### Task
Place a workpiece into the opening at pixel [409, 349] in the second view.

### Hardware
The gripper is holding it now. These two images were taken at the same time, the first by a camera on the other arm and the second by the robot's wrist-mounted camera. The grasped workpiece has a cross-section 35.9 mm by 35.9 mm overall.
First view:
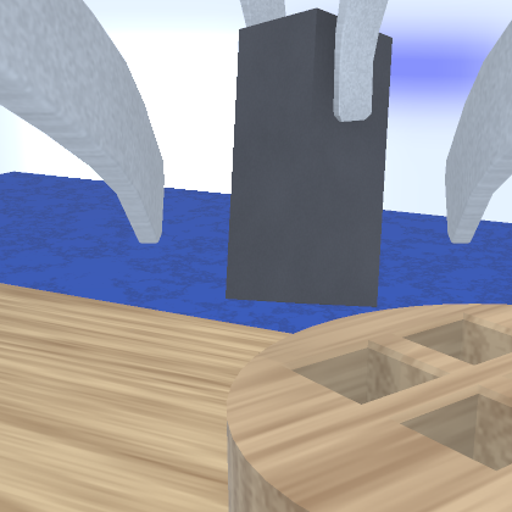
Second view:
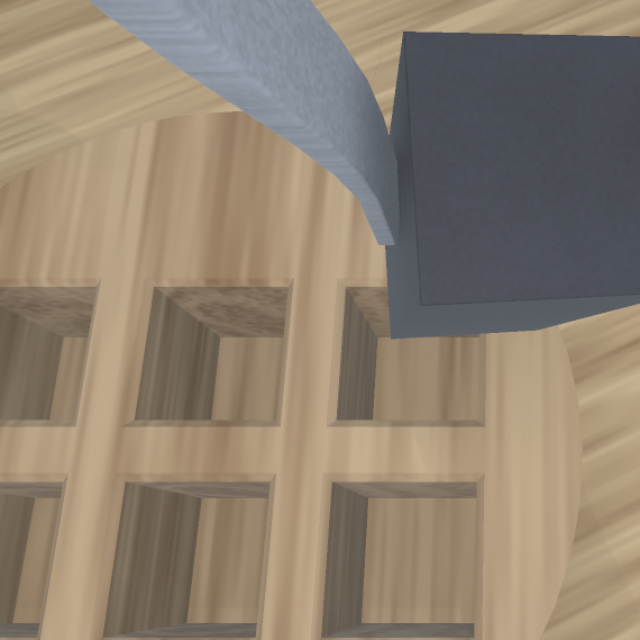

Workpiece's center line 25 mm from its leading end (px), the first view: [305, 228]
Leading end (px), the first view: [301, 303]
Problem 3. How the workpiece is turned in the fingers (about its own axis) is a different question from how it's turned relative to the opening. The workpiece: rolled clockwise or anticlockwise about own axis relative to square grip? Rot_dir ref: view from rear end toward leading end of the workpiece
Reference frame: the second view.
Anticlockwise
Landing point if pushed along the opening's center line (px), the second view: [466, 292]
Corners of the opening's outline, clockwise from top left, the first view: [288, 365], [367, 342], [442, 373], [361, 400]
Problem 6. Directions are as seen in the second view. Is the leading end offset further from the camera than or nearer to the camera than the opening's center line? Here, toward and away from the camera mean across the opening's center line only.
Further
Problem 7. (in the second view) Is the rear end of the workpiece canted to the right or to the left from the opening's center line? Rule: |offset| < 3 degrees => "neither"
Right
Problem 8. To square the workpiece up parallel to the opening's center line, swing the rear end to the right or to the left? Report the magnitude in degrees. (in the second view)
7 degrees left
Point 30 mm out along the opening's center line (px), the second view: [391, 315]
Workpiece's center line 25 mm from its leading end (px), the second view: [475, 244]
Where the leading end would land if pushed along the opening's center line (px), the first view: [300, 366]
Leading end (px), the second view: [460, 261]
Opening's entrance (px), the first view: [365, 369]
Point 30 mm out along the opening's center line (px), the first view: [368, 285]
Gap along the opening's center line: 23 mm
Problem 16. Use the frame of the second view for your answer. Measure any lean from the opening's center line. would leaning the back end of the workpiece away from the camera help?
yes
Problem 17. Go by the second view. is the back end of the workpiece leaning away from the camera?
no
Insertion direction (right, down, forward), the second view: [0.00, 0.30, 0.96]
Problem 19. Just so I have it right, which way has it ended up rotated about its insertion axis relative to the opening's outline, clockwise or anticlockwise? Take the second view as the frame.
Anticlockwise
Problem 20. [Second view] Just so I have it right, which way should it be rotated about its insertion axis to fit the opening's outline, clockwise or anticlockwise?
Clockwise
